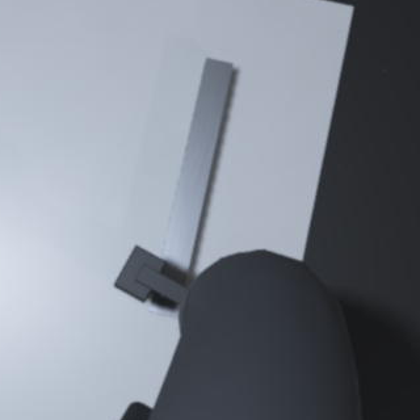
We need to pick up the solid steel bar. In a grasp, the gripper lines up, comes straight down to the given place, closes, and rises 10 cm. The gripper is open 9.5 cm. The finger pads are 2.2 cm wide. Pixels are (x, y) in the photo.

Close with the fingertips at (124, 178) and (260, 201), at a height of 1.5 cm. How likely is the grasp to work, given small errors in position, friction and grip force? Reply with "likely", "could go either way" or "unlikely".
could go either way
